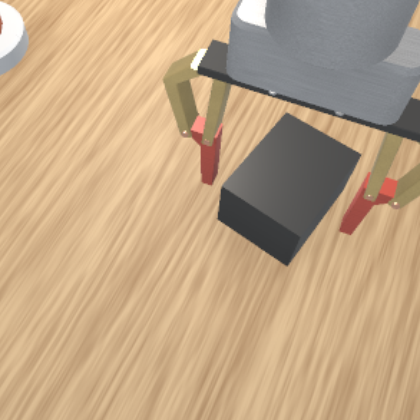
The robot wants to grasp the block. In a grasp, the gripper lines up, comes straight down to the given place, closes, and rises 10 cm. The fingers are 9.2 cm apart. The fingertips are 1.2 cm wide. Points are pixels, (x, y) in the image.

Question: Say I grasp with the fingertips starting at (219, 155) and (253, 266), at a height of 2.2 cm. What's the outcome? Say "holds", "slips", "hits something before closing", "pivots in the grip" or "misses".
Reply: slips
